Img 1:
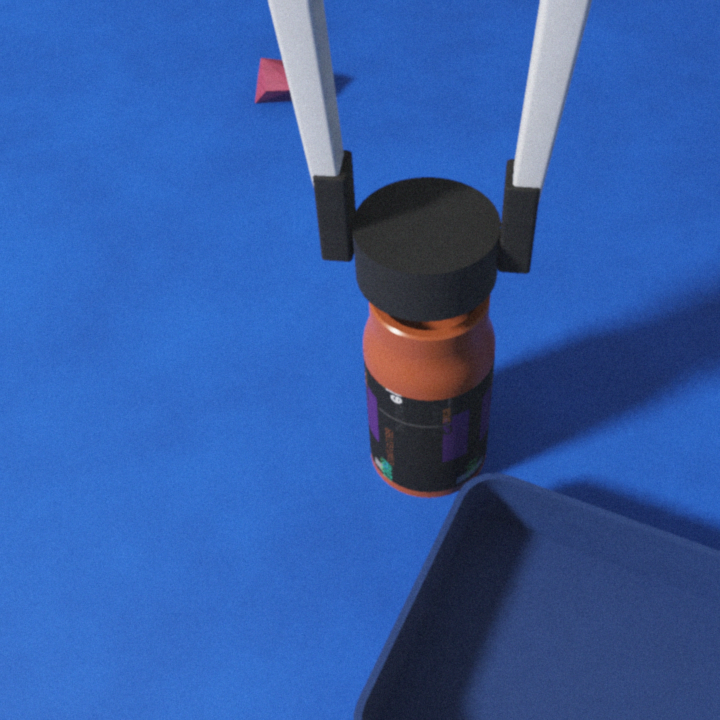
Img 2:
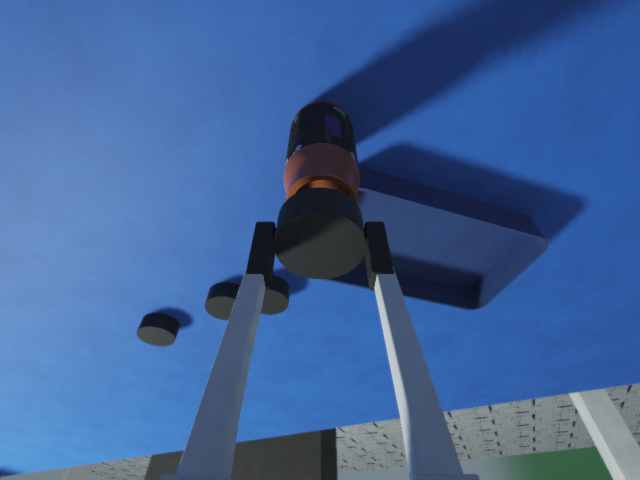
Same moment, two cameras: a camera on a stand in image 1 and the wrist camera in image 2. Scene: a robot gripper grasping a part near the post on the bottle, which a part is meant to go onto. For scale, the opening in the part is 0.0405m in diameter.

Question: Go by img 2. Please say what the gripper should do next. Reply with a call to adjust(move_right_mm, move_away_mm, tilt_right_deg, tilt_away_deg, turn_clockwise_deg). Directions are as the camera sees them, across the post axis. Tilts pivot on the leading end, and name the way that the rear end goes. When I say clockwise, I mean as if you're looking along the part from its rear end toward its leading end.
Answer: adjust(0.8, -2.3, 0, 1, 0)
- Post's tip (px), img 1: (429, 293)
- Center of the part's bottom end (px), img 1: (426, 271)
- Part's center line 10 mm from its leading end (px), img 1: (426, 247)
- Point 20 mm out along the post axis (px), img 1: (429, 248)
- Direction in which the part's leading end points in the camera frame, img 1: [0.05, 0.66, 0.75]
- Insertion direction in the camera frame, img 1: [0.05, 0.64, 0.77]
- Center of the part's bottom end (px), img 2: (320, 222)
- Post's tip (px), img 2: (321, 205)
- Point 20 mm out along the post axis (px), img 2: (321, 229)
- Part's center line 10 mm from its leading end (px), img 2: (320, 235)
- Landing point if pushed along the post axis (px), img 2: (320, 208)
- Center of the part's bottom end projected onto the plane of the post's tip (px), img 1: (426, 298)
